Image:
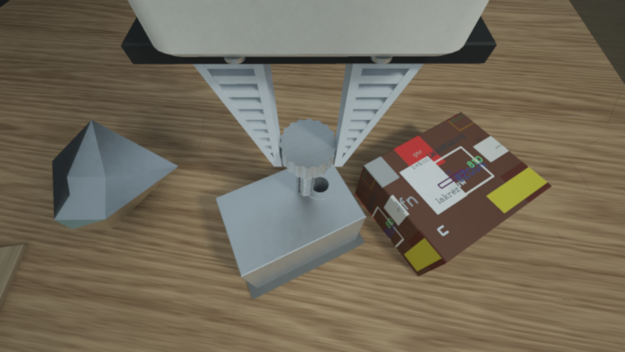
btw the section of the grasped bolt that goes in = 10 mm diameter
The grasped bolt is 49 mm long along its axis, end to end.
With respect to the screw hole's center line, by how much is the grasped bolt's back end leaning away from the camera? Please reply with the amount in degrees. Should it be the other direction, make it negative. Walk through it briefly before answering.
Leading end at (304, 188)
30 mm back along its center line: (306, 163)
If it were straight, that would be at (302, 159)
The difference has a component of 4.2 px nearer to the camera
At about 1.76 px/mm, that's 4.2 / 1.76 = 2.4 mm
Its back end leans asin(2.4 / 30) = 5° that way, so its leading end points further from the camera
=> -5

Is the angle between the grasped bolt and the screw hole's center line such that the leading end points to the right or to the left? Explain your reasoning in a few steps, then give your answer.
Leading end at (304, 188)
30 mm back along its center line: (306, 163)
If it were straight, that would be at (302, 159)
The difference has a component of 3.8 px to the right
At about 2.09 px/mm, that's 3.8 / 2.09 = 1.8 mm
Its back end leans asin(1.8 / 30) = 3° that way, so its leading end points to the left
=> Left

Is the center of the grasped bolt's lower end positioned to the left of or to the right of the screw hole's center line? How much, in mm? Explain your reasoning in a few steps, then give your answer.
Leading end at (304, 188), screw hole at (319, 184)
Gap along the axis ≈ 0.6 mm
Pushed straight in, it lands at (304, 188)
Its miss has a component of 15.2 px to the left
Scale that way ≈ 1.71 px/mm
Offset = 15.2 / 1.71 = 8.9 mm
=> 8.9 mm left

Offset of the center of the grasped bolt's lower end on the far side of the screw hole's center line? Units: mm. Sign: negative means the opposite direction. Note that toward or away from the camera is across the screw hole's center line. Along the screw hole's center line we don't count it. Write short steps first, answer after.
Leading end at (304, 188), screw hole at (319, 184)
Gap along the axis ≈ 0.6 mm
Pushed straight in, it lands at (304, 188)
Its miss has a component of 4.1 px nearer to the camera
Scale that way ≈ 1.52 px/mm
Offset = 4.1 / 1.52 = 2.7 mm
=> -2.7
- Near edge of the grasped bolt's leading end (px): (304, 196)
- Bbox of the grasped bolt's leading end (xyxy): [296, 180, 313, 196]
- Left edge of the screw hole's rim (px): (311, 184)
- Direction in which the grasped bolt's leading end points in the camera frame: [-0.04, 0.43, 0.90]
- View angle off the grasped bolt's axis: 23°
